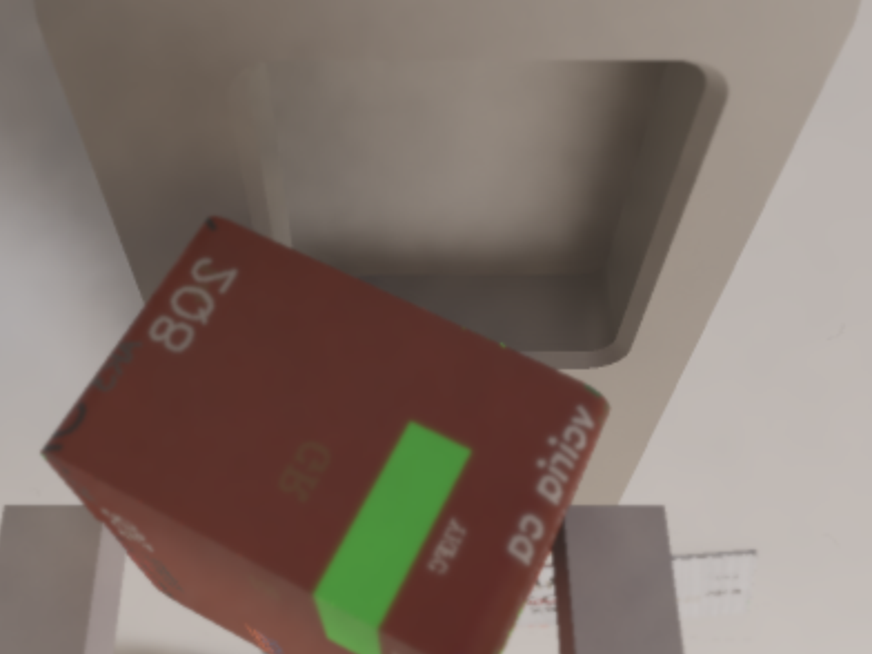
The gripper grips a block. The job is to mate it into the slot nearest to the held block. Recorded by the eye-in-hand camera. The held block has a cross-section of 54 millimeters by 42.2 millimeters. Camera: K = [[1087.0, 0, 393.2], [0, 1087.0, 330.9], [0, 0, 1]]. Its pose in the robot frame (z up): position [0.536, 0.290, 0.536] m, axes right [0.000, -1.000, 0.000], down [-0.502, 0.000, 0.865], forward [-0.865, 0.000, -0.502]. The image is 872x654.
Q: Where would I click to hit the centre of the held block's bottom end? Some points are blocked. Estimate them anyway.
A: [400, 412]

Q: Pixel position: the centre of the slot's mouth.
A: [463, 246]

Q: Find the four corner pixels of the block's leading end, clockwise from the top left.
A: [199, 206], [616, 396], [546, 562], [267, 422]

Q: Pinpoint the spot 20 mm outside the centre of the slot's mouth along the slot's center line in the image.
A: [469, 407]

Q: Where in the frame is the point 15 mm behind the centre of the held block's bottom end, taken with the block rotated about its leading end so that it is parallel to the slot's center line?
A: [401, 541]

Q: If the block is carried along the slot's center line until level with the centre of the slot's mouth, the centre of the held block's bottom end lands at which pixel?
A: [400, 291]

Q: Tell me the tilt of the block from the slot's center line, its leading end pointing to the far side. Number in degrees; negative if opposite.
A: -2.4

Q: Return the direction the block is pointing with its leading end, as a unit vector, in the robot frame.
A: [0.06, -0.47, -0.88]

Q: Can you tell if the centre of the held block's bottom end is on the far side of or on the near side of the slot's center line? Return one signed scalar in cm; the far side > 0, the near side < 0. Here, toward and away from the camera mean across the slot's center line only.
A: 0.92

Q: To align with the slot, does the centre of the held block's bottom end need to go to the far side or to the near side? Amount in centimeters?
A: 0.92 cm to the near side

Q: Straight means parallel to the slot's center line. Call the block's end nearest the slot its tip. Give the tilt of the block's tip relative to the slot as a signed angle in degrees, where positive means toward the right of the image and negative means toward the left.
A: +28.0°

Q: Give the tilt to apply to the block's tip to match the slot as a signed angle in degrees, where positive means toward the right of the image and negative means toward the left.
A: -28.0°

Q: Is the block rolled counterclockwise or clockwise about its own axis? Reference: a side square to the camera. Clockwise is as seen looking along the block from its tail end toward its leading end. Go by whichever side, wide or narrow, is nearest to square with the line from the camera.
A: counterclockwise

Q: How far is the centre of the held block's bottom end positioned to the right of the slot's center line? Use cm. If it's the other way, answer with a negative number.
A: -0.74

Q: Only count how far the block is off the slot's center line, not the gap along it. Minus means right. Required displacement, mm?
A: -7.4 mm

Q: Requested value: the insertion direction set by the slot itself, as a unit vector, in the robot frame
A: [0.00, 0.00, -1.00]

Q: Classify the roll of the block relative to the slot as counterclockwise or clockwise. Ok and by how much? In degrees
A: 0.0 degrees

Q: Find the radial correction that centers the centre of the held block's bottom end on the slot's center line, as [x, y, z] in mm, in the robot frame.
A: [9.5, -7.0, 0.0]
